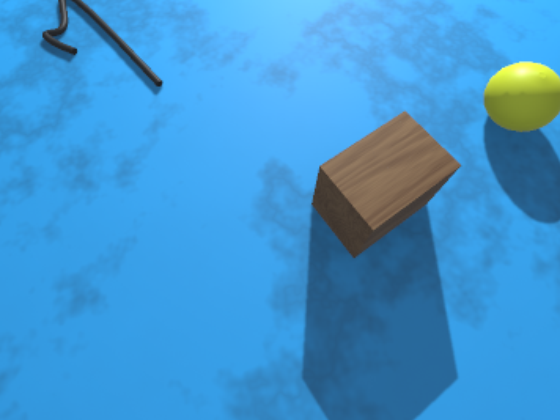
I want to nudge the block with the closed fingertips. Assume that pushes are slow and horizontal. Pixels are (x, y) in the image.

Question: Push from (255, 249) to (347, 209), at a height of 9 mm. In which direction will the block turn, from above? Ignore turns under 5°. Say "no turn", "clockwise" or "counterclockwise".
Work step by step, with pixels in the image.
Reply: In the image, it goes mostly right.
The center of mass is at (378, 186). Projected to the push's height, it's at (371, 199).
The push's line passes through the center of mass.
Pushing right, through the center of mass, slides it with almost no turn.
Answer: no turn
